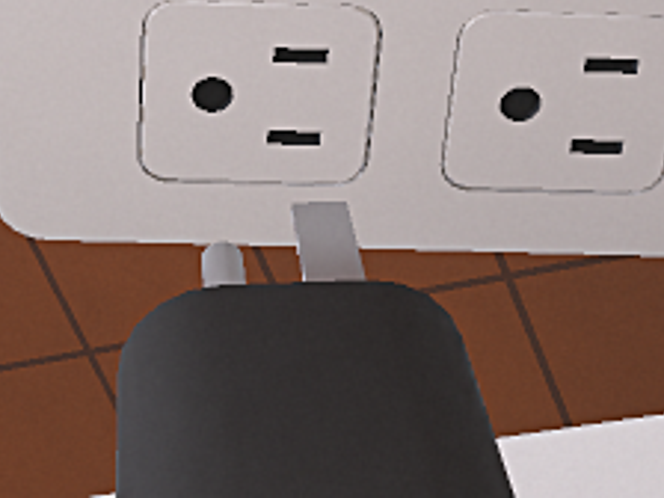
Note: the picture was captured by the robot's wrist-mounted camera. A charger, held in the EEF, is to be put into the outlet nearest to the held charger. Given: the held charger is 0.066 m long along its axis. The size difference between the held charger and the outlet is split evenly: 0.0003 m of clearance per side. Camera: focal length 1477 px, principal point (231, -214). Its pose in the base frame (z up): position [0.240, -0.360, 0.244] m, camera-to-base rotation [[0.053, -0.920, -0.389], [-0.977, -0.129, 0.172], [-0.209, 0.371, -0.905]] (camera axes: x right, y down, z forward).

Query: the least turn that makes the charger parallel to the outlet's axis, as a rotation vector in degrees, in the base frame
[-2, -5, -1]
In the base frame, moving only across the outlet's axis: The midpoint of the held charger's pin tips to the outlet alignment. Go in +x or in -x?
+x
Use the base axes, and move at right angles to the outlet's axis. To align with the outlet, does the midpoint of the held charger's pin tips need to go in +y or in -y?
+y
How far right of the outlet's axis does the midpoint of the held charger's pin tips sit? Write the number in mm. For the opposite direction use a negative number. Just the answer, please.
0
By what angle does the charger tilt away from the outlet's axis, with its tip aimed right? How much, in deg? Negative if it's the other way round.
-3
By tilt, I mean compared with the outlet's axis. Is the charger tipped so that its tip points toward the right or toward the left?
Its tip points toward the left.
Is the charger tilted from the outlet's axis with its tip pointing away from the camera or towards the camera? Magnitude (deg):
Away, 5 deg
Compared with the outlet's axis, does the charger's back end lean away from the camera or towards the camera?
Towards
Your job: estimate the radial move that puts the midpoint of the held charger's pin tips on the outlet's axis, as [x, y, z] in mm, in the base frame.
[4.3, 0.9, 0.2]
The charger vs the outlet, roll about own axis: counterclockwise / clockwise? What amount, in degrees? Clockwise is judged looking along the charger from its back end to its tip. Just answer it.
Counterclockwise, 2 deg
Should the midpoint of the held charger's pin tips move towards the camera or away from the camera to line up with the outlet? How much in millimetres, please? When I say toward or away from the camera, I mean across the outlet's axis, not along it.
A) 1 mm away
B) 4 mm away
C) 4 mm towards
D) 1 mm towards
C
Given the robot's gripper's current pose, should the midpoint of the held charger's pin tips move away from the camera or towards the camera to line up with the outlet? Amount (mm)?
Towards, 4 mm
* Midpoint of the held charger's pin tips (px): (272, 255)
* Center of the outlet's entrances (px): (257, 96)
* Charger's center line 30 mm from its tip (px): (302, 444)
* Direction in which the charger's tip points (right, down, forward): [-0.07, -0.30, 0.95]
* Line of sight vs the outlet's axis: 35 deg
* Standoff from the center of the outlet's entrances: 25 mm
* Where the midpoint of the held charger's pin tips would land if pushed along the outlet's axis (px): (263, 123)
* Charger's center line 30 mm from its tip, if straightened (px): (288, 468)
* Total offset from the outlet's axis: 4 mm
